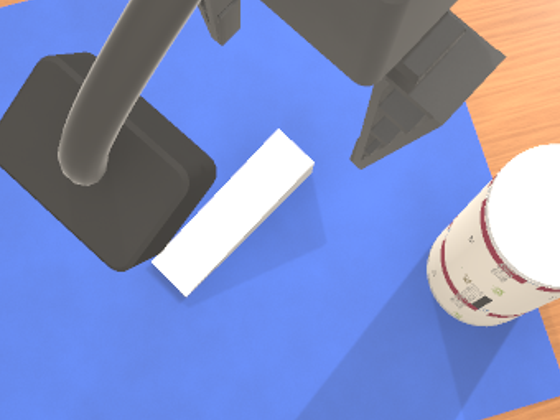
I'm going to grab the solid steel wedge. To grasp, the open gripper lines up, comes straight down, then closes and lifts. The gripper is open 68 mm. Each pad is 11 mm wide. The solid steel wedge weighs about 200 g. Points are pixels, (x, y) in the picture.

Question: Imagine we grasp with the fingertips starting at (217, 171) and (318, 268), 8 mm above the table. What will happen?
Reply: It's held firmly, and lifts cleanly.
